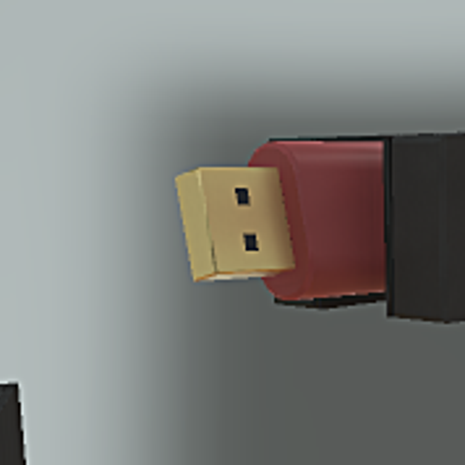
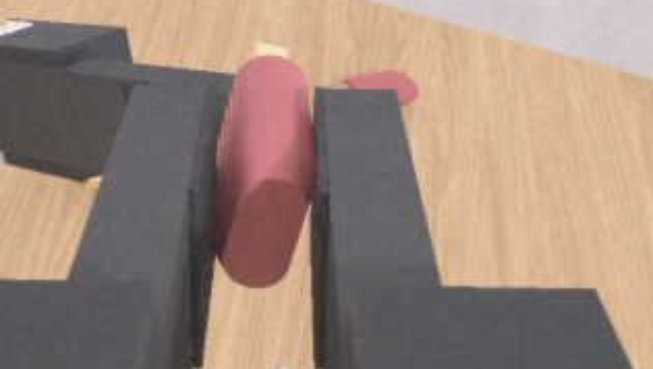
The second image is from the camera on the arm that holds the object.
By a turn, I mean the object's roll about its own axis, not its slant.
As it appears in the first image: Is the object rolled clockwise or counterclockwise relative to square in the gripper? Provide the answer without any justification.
Counterclockwise

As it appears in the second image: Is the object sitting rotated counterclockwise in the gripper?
No

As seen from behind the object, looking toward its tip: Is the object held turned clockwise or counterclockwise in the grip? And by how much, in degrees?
Clockwise, 14°
